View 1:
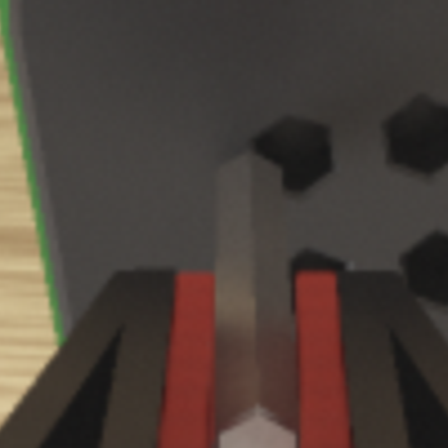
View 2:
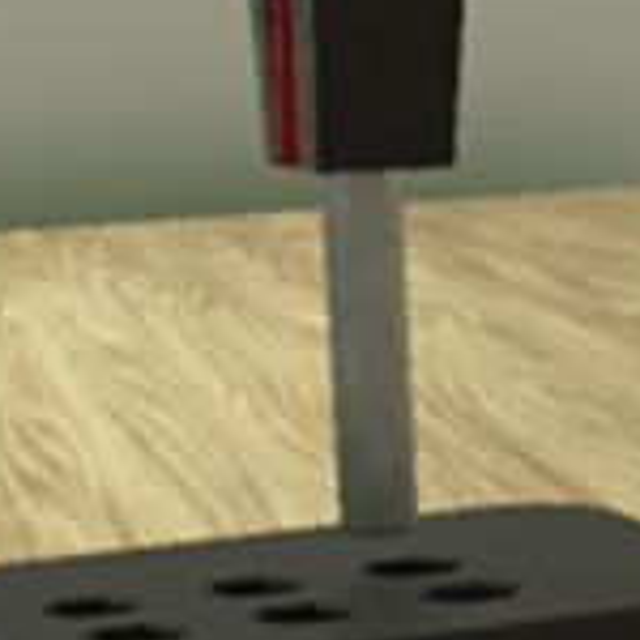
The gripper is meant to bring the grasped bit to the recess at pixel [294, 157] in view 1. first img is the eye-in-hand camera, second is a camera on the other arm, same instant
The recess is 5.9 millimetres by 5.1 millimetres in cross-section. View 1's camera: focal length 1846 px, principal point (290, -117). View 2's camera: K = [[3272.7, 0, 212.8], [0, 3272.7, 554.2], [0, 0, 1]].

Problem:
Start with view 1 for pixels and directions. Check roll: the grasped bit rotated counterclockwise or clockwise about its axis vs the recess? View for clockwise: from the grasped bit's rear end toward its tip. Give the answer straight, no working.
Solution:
Clockwise
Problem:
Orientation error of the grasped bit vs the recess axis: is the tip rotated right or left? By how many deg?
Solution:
0.0°
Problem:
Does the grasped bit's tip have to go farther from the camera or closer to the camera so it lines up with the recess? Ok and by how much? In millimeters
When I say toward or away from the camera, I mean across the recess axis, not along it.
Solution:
Closer, 0.9 mm
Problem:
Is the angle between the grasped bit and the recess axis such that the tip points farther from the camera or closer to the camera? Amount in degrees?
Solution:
0.0°
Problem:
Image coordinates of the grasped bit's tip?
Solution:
(249, 183)
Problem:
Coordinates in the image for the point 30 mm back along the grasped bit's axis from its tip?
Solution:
(256, 403)
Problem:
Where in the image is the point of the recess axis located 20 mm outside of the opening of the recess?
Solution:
(307, 283)
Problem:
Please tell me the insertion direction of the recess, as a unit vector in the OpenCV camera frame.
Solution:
[-0.03, -0.23, 0.97]
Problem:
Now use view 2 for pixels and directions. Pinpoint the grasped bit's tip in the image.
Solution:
(379, 530)
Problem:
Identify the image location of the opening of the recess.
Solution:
(411, 567)
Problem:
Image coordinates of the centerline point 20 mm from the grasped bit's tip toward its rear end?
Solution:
(362, 203)
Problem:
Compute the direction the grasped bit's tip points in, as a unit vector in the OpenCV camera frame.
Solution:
[0.06, 0.98, 0.18]
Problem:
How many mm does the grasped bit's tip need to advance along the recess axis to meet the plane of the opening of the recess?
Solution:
1.9 mm
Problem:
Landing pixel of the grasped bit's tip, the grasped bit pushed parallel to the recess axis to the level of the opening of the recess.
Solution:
(381, 559)
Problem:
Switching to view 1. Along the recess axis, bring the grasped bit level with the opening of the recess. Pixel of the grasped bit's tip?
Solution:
(248, 172)
